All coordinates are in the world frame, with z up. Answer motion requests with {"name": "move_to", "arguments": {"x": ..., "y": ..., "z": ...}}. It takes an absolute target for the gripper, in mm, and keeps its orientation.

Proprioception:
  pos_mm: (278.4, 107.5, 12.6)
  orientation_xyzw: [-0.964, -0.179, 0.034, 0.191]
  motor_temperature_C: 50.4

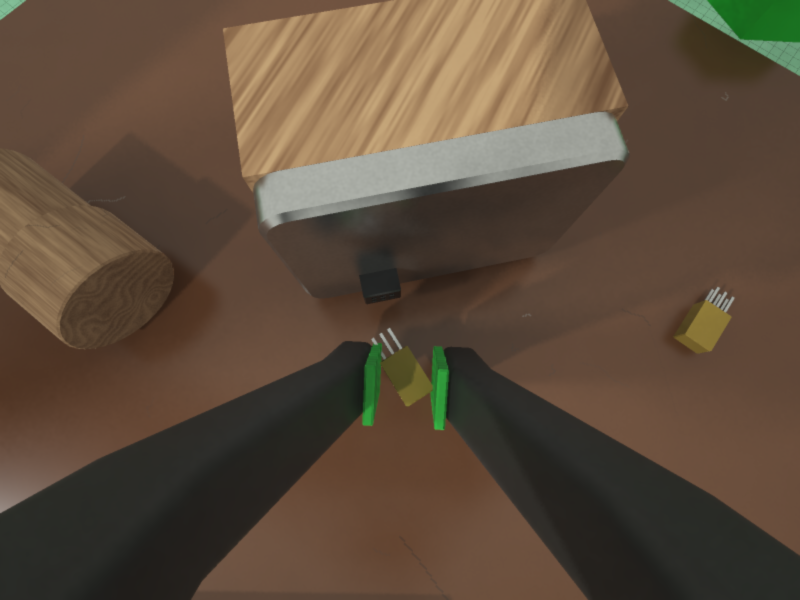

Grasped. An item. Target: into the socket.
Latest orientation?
[-0.964, -0.179, 0.034, 0.191]
